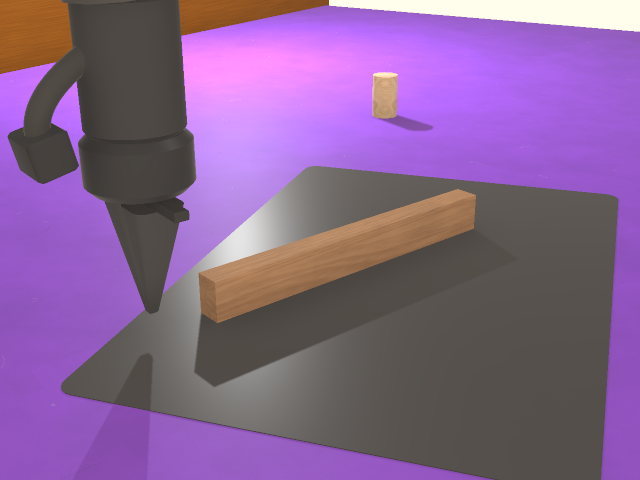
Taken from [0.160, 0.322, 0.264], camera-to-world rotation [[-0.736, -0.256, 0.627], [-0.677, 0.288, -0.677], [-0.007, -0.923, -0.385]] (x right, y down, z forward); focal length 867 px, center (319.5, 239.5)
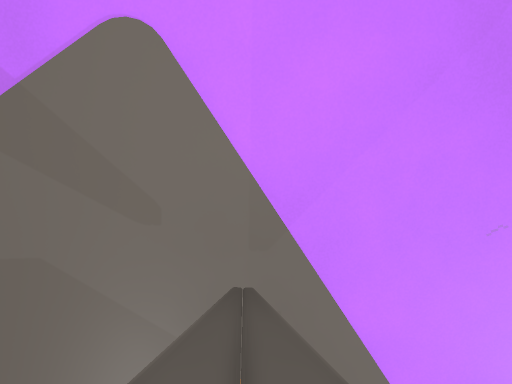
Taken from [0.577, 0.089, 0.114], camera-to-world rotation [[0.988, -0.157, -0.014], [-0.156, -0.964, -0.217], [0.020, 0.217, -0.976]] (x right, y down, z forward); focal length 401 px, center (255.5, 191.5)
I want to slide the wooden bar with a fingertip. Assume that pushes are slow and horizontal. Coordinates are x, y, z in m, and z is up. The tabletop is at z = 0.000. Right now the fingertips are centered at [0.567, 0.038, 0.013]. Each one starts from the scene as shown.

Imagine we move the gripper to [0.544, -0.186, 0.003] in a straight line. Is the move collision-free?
No.

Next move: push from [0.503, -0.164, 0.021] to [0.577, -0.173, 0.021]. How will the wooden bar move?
It slides, and turns counterclockwise by about 25° (seen from above).

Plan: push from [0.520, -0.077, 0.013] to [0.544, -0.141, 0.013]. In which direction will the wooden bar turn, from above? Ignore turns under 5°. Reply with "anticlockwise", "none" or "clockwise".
none

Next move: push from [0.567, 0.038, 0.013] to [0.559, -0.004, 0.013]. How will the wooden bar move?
It slides along with almost no turn.

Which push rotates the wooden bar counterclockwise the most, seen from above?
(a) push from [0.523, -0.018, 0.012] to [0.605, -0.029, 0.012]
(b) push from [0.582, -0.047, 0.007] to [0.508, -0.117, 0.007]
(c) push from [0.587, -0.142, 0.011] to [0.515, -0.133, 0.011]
(b)

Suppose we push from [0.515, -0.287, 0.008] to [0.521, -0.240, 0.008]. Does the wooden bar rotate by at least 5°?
No.

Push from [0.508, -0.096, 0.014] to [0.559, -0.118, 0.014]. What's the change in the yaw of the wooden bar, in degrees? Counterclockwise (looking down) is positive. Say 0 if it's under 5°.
-16

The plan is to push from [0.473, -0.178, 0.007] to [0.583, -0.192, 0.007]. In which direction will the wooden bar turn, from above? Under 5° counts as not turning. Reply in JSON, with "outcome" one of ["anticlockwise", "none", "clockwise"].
{"outcome": "anticlockwise"}

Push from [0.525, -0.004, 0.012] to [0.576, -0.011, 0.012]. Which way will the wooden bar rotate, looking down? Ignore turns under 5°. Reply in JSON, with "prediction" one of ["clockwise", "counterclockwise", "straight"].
{"prediction": "clockwise"}
